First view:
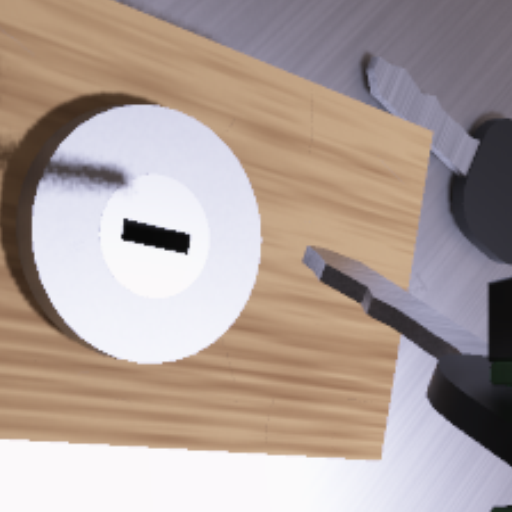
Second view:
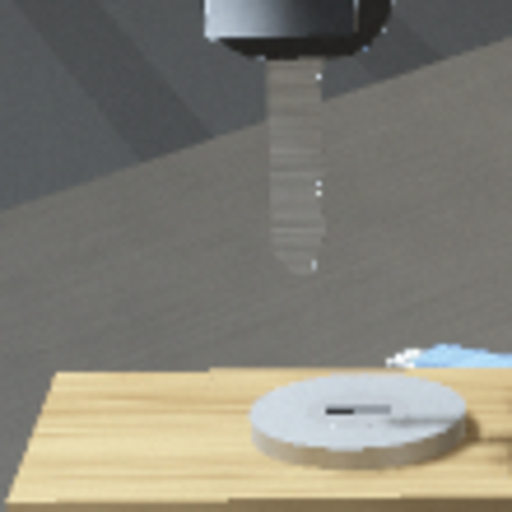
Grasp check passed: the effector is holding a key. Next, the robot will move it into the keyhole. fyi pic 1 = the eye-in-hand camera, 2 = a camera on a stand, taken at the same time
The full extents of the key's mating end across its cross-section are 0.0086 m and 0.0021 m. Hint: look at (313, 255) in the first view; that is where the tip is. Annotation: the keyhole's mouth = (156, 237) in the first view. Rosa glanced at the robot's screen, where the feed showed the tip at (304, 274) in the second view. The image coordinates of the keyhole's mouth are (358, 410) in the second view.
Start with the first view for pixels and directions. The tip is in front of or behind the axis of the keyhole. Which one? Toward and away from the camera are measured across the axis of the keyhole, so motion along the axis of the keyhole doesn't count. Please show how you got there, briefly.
The first view: tip at (313, 255), keyhole at (156, 237)
The second view: tip at (304, 274), keyhole at (358, 410)
Let g be the gap along the axis, d the offset away from the first view's camera, and s the offset downward in the first view
s ≈ 0.3 mm
In the first view it looks 16.7 mm out along the axis: 0.55 g + 0.84 d = 16.7
In the second view it looks 19.2 mm out along the axis: 0.94 g - 0.01 d + 0.35 s = 19.2
Solving: g = 20.4 mm, d = 6.5 mm
Answer: behind
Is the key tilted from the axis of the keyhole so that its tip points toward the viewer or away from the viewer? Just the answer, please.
away
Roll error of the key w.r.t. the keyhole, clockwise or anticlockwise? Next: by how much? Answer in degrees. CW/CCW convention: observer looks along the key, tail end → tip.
anticlockwise, 3°
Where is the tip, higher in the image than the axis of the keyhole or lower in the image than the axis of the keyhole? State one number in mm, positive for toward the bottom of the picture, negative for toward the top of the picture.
0.3
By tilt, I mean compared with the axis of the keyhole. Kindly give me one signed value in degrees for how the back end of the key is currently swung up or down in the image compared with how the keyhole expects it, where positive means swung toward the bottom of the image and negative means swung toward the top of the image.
+19°
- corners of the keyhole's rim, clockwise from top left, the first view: (123, 218), (191, 234), (188, 255), (120, 240)
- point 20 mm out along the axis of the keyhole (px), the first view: (264, 247)
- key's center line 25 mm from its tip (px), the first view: (457, 349)
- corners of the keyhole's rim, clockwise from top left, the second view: (326, 407), (390, 406), (389, 412), (324, 413)
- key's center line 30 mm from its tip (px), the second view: (298, 58)
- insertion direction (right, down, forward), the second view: [-0.01, 0.92, 0.39]
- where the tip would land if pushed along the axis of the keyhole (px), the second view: (311, 411)
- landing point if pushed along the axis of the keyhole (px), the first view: (203, 243)
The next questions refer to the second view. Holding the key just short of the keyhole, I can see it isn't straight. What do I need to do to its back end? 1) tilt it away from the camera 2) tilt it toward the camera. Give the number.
2
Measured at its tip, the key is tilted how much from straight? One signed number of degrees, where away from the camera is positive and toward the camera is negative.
-19°
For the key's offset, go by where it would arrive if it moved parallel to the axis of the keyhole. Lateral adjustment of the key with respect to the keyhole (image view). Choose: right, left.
Right
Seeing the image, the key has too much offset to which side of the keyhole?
The left
